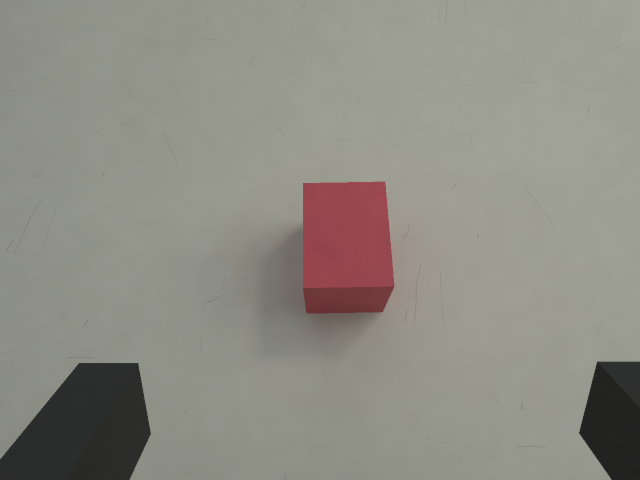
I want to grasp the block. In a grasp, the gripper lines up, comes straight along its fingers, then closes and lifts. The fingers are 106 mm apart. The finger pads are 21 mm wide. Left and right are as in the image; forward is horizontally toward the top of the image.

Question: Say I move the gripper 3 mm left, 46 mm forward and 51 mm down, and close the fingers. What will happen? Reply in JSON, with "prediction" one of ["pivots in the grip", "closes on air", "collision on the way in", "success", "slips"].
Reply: {"prediction": "closes on air"}

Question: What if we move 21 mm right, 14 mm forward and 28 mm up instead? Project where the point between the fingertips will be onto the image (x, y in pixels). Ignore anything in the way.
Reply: (481, 307)
